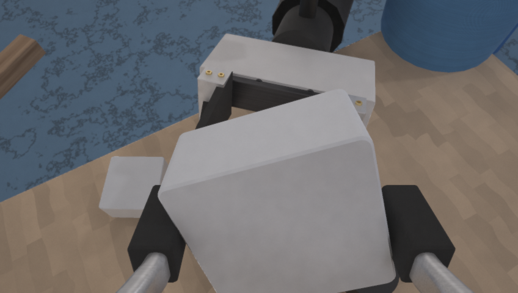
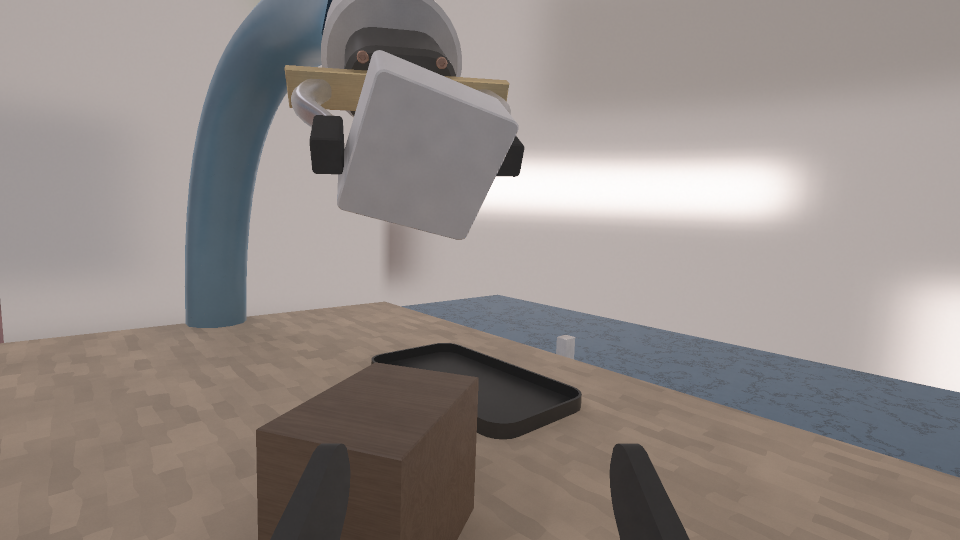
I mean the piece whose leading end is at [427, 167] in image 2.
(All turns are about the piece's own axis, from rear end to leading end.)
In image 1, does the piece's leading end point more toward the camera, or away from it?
Away
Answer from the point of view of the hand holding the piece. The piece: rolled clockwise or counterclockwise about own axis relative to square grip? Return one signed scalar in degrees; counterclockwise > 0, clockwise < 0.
18
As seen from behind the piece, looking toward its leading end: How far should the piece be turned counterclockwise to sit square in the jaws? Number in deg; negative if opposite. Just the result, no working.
-18
